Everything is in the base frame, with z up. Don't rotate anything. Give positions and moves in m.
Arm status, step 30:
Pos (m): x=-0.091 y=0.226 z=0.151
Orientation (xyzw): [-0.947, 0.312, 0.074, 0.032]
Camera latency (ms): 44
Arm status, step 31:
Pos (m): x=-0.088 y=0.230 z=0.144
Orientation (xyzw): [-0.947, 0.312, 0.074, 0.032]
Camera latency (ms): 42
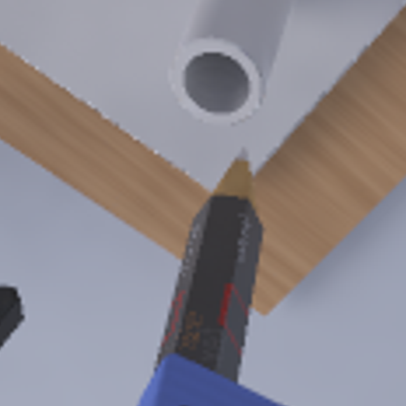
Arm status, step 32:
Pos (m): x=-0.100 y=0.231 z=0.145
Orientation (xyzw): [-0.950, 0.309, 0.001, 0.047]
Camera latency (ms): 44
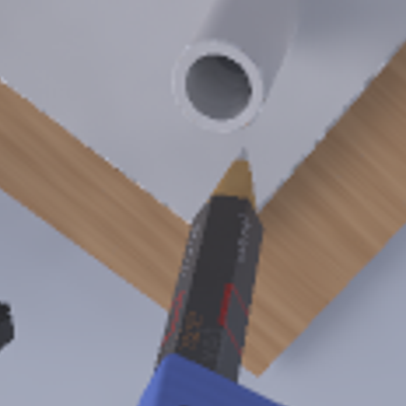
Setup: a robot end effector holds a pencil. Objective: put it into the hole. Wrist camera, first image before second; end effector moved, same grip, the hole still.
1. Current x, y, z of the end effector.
x=-0.100 y=0.231 z=0.145

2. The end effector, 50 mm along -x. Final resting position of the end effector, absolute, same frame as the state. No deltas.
x=-0.150 y=0.231 z=0.145

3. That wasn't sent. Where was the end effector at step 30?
x=-0.091 y=0.226 z=0.151
